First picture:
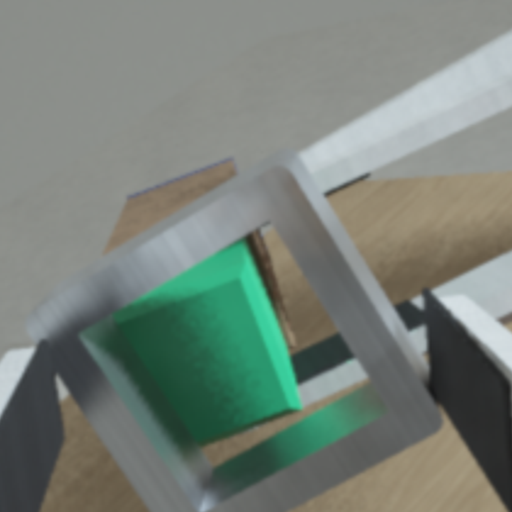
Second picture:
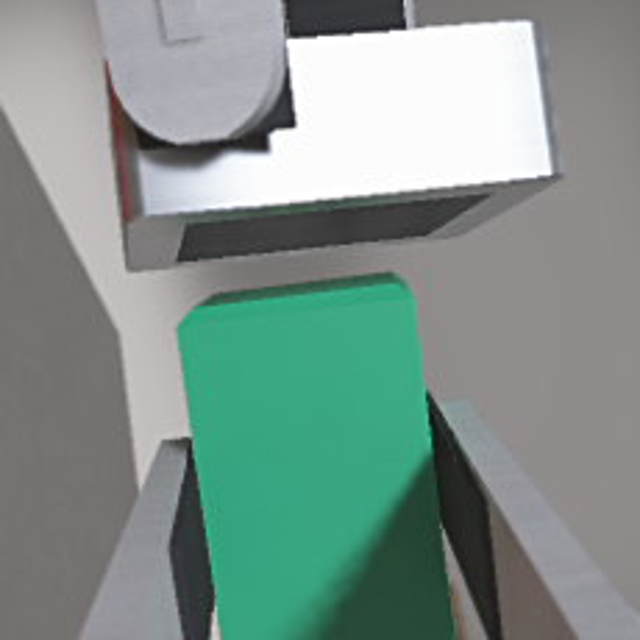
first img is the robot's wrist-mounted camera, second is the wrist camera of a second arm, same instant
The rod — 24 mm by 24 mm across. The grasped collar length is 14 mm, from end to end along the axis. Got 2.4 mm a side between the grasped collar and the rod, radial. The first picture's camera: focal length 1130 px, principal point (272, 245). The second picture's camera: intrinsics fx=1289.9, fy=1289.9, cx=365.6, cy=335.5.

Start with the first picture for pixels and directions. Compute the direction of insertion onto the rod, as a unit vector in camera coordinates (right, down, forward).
[-0.06, -0.19, 0.98]
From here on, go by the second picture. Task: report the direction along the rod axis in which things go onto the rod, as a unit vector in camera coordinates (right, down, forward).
[0.12, 0.99, 0.11]
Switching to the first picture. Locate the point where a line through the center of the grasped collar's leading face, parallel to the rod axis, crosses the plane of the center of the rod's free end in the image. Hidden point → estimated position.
(243, 325)
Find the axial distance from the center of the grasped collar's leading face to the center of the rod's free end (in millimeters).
6 mm
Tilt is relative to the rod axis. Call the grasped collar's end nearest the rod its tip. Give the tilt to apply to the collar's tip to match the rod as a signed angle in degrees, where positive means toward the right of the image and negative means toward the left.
-8°
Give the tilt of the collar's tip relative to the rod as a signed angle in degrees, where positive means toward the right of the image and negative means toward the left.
+8°
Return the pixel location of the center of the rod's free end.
(197, 368)
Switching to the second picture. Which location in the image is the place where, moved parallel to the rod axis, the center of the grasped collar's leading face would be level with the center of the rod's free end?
(329, 290)
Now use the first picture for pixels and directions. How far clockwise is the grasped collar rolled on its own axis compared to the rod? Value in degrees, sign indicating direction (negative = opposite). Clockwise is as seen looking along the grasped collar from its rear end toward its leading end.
-11
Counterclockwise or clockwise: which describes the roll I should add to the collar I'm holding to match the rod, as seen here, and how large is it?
Clockwise, 11°.
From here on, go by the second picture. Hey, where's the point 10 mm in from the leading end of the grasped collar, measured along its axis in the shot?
(309, 134)
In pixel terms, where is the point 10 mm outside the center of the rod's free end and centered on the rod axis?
(286, 197)
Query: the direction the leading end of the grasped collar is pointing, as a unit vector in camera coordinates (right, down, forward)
[0.13, 0.99, -0.04]
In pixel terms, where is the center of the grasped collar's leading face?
(321, 230)
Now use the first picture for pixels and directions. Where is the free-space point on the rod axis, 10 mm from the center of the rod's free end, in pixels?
(197, 390)
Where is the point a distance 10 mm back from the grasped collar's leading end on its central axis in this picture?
(236, 361)
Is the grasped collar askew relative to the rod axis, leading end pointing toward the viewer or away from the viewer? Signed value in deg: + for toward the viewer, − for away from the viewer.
3
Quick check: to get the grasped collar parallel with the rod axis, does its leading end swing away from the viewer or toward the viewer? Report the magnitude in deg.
Away, 3°
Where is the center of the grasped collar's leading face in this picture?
(244, 337)
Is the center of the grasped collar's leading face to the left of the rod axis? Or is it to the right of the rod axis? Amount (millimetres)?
Right, 7 mm
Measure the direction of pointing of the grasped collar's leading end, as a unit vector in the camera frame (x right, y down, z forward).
[0.08, -0.24, 0.97]
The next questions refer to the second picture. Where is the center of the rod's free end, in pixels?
(298, 288)
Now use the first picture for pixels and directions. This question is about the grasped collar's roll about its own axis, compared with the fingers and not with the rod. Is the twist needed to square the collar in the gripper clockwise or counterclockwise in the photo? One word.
clockwise
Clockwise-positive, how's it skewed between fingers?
-26°
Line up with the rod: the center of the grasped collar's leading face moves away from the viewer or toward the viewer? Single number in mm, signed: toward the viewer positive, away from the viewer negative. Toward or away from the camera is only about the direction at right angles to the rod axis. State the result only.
-6
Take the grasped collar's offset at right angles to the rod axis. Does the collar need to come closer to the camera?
No.
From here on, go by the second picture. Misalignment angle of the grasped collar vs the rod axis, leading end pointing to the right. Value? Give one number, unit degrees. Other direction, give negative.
0
